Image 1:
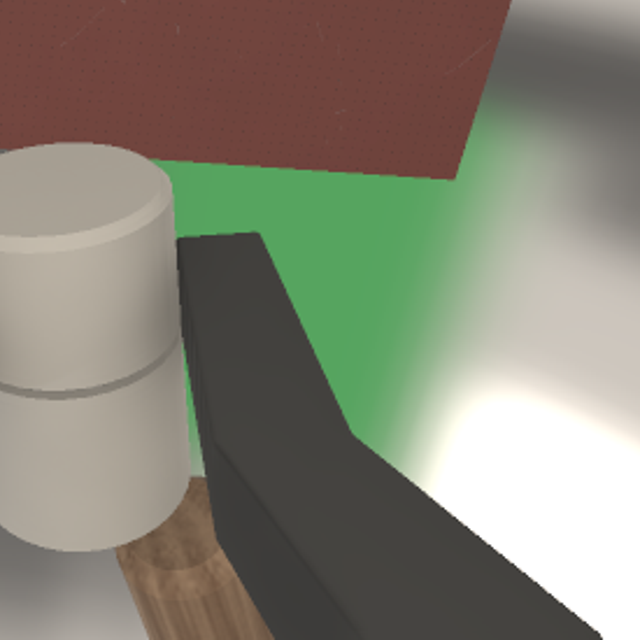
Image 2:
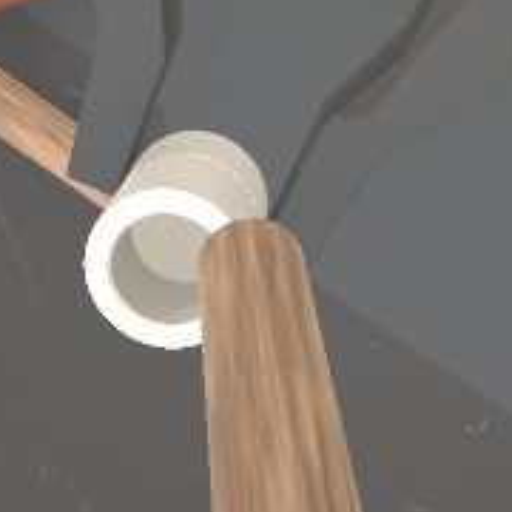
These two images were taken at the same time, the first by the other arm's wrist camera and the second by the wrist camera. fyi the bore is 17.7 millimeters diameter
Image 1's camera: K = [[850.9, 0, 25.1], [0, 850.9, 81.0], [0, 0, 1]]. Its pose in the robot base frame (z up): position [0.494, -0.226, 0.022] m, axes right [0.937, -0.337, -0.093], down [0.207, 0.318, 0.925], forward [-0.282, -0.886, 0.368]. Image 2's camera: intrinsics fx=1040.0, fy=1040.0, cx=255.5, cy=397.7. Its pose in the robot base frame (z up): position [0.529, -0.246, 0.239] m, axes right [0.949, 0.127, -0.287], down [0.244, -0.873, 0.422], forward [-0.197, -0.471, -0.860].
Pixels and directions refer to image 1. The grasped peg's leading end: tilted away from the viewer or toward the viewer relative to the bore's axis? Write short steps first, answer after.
Leading end at [177, 521]
10 mm back along its center line: [199, 582]
If it were straight, that would be at [182, 591]
The difference has a component of 6.3 px away from the viewer
At about 7.72 px/mm, that's 6.3 / 7.72 = 0.8 mm
Its rear end leans asin(0.8 / 10) = 5° that way, so its leading end points toward the viewer
So: Toward
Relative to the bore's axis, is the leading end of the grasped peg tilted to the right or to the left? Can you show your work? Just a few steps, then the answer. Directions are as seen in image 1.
Leading end at [177, 521]
10 mm back along its center line: [199, 582]
If it were straight, that would be at [182, 591]
The difference has a component of 17.8 px to the right
At about 8.84 px/mm, that's 17.8 / 8.84 = 2.0 mm
Its rear end leans asin(2.0 / 10) = 12° that way, so its leading end points to the left
So: Left
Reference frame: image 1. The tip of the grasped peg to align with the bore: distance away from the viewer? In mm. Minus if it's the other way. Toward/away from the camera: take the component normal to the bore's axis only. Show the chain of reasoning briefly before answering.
Image 1: leading end at [177, 521], bore at [83, 463]
Image 2: leading end at [249, 259], bore at [167, 271]
Let g be the gap along the axis, d the offset away from image 1's camera, and s the offset to the right in image 1
s ≈ 10.2 mm
In image 1 it looks 6.8 mm out along the axis: 0.75 g - 0.66 d + 0.04 s = 6.8
In image 2 it looks -6.3 mm out along the axis: 0.39 g + 0.92 d + 0.02 s = -6.3
Solving: g = 1.7 mm, d = -7.8 mm
So: 7.8
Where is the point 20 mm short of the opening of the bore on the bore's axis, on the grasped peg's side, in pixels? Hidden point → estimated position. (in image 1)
[97, 592]
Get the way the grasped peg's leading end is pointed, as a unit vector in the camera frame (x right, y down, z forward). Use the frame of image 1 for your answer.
[-0.31, -0.88, -0.35]
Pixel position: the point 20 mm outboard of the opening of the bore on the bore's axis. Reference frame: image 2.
[145, 325]
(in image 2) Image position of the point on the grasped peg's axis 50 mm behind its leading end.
[282, 487]
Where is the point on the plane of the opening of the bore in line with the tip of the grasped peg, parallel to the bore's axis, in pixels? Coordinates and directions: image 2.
[250, 255]
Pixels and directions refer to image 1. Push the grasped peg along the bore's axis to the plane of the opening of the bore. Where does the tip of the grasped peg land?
[176, 509]
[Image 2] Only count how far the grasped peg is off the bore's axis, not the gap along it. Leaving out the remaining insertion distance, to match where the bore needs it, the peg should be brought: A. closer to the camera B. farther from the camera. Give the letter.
B
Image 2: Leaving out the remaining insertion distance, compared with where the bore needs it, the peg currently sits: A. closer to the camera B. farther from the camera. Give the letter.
A
